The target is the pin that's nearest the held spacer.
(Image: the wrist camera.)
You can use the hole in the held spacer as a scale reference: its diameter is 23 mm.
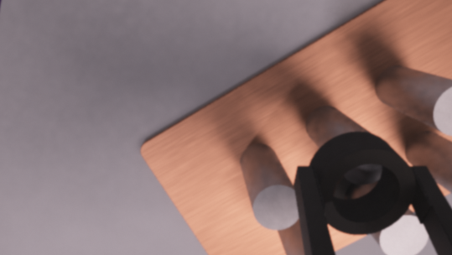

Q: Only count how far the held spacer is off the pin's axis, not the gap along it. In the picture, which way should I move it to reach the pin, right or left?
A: right

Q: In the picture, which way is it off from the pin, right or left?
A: left

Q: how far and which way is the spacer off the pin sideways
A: 7.0 mm left

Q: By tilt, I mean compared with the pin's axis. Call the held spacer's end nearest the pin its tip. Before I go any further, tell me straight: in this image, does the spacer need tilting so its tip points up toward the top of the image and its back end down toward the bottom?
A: No

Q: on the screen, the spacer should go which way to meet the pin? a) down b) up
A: b

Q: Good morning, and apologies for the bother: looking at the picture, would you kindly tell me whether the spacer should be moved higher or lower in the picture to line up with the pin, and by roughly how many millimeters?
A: Higher, by 2.8 mm

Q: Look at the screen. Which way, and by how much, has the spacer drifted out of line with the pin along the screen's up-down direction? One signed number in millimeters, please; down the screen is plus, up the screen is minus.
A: +2.8 mm
